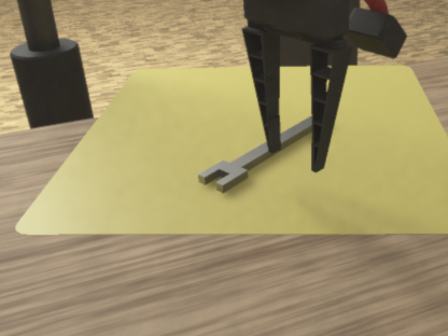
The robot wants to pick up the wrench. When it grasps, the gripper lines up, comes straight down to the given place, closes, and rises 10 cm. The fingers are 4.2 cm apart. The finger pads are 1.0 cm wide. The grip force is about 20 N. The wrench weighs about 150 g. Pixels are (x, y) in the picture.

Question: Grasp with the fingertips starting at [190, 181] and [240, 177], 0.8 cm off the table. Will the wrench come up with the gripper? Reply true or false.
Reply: false
